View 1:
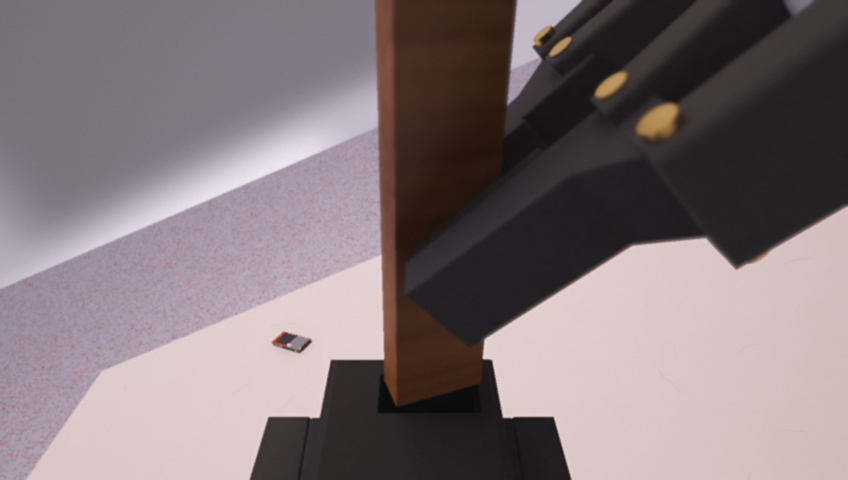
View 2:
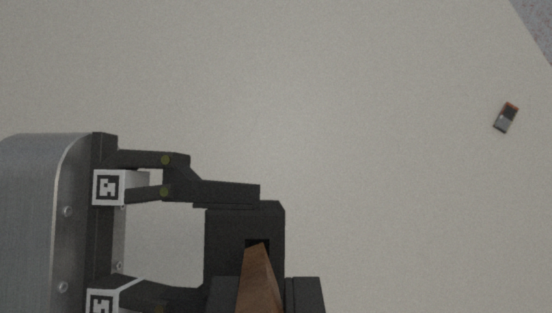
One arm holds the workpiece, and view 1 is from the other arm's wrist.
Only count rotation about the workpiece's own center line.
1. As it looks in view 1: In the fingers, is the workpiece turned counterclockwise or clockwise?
Counterclockwise
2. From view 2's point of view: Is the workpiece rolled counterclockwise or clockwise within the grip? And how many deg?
Counterclockwise, 20 degrees
